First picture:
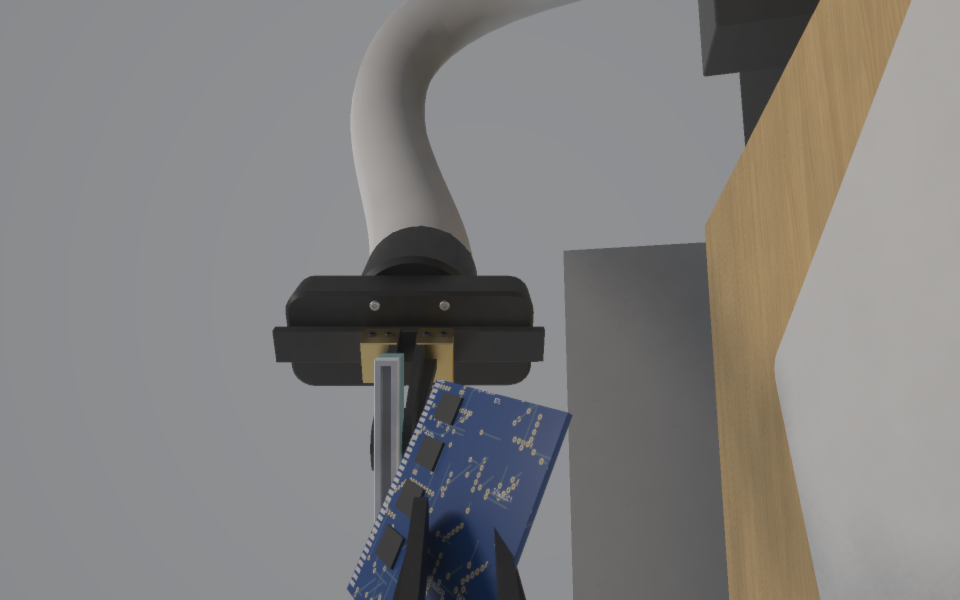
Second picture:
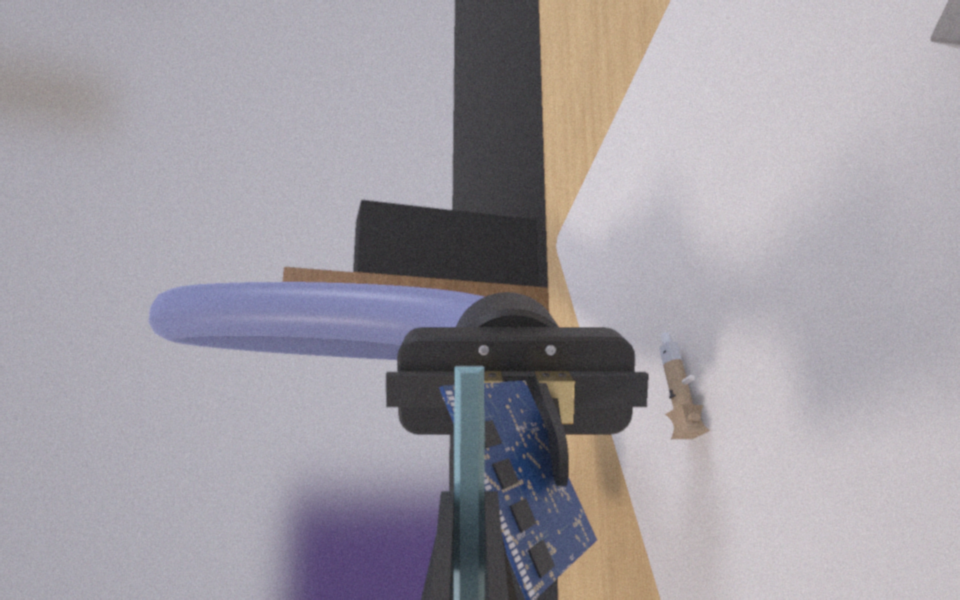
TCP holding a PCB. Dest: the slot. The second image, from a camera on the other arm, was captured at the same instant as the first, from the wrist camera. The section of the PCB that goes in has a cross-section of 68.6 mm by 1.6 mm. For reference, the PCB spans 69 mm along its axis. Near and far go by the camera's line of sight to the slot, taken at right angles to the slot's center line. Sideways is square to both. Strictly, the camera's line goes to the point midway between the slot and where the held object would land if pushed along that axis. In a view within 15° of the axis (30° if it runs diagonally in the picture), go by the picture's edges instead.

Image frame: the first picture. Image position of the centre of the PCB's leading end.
(395, 479)
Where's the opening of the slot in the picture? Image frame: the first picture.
(385, 473)
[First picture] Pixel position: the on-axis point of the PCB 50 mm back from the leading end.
(473, 533)
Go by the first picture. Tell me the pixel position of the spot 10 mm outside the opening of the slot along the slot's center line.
(381, 482)
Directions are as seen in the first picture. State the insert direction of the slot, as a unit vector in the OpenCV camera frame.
[-0.03, 0.01, 1.00]
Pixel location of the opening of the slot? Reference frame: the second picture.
(469, 494)
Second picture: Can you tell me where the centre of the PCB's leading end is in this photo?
(482, 489)
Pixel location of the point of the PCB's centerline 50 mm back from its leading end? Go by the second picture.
(541, 464)
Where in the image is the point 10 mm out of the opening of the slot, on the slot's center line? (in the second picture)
(469, 487)
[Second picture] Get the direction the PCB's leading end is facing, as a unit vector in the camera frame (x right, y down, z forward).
[-0.46, -0.10, -0.88]
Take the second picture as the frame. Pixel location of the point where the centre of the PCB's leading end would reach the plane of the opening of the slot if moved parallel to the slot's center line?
(483, 494)
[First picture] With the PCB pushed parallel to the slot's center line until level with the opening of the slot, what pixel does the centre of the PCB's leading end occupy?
(398, 472)
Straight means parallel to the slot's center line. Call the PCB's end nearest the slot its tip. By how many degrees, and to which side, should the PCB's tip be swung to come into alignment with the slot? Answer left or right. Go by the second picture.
28 degrees, right
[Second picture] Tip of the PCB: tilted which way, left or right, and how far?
28° to the left
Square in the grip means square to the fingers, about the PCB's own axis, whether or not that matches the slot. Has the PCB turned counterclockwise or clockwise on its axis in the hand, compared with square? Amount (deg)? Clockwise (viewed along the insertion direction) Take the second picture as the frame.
Clockwise, 26°
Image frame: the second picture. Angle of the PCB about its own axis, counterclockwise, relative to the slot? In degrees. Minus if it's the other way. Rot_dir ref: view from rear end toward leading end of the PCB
-26
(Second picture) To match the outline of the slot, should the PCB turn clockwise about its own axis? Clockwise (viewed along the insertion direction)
No
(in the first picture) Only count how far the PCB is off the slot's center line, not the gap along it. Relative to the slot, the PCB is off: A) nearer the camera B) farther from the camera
A
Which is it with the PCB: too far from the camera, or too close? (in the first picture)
Too close to the camera, 1.5 mm.
